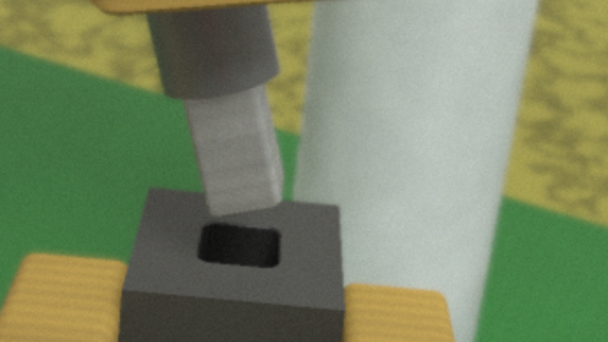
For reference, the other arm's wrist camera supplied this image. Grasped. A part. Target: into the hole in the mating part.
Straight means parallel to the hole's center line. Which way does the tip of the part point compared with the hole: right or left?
Right
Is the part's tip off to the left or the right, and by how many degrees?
The right, 17°
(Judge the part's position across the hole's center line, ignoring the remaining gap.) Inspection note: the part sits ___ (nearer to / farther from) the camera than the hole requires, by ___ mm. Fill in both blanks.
Nearer to, 3.7 mm
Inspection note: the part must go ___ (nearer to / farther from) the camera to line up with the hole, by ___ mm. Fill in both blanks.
Farther from, 3.7 mm
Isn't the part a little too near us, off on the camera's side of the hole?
Yes
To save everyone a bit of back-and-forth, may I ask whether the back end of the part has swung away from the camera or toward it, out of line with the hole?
Away
